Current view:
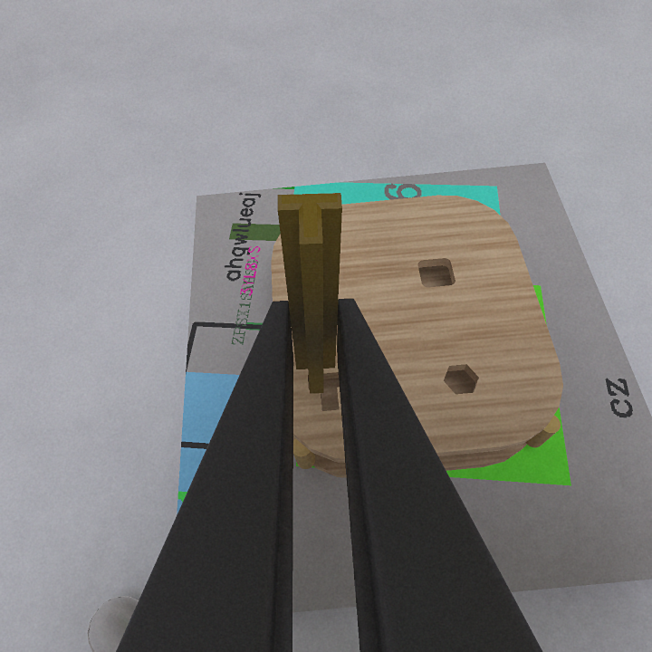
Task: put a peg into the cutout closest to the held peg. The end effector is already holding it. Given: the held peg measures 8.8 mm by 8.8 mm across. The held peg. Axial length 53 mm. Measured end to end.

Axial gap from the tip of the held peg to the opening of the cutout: 13 mm
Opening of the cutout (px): (328, 391)
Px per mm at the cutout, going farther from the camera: 3.7
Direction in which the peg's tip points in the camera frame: [0.00, 0.49, 0.87]

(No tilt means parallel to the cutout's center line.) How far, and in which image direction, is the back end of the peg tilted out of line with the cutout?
3° to the right

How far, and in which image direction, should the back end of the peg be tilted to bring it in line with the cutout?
3° to the left
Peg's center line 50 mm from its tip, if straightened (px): (292, 231)

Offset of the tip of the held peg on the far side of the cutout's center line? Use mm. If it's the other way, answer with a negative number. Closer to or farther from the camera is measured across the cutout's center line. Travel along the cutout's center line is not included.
-1

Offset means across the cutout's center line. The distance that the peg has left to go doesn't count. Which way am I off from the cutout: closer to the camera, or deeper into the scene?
Closer to the camera.
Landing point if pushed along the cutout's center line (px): (319, 397)
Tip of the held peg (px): (316, 376)
